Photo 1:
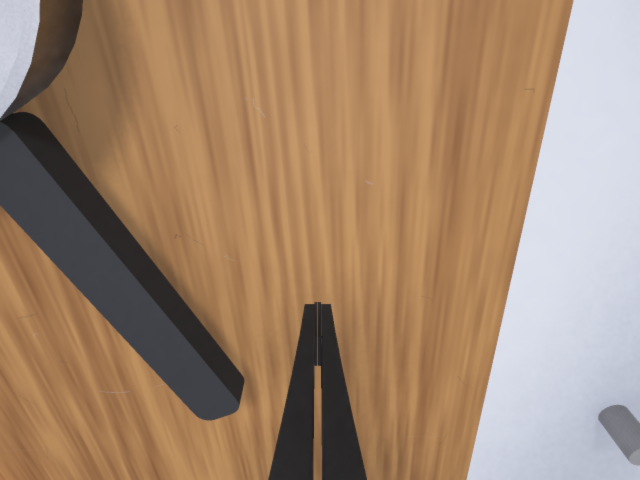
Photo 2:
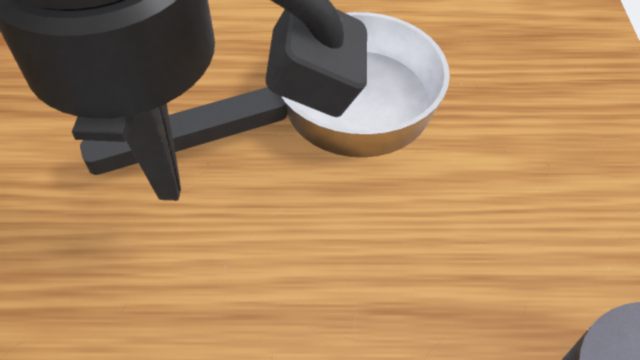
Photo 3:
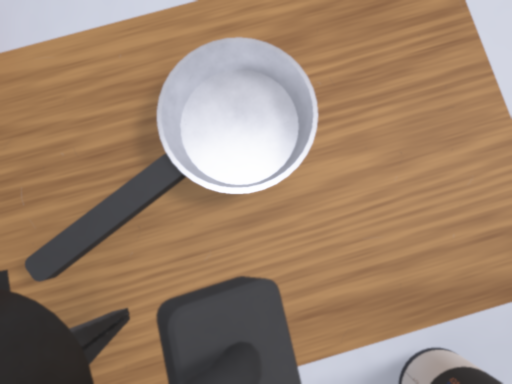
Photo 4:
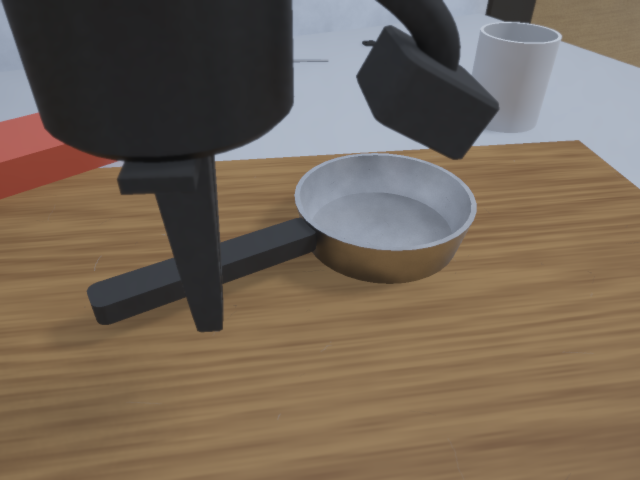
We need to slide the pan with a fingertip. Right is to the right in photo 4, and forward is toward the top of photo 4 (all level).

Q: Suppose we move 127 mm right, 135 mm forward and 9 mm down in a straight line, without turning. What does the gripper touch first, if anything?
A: Nothing
